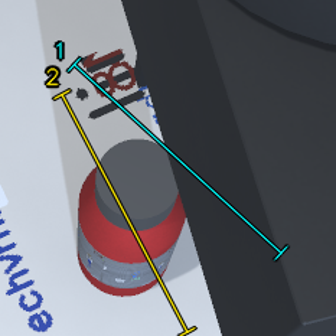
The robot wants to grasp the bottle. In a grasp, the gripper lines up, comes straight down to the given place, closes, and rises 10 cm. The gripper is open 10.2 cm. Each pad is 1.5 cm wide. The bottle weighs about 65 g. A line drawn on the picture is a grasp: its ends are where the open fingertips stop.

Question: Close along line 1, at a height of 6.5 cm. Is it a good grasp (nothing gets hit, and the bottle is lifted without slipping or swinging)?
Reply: No.
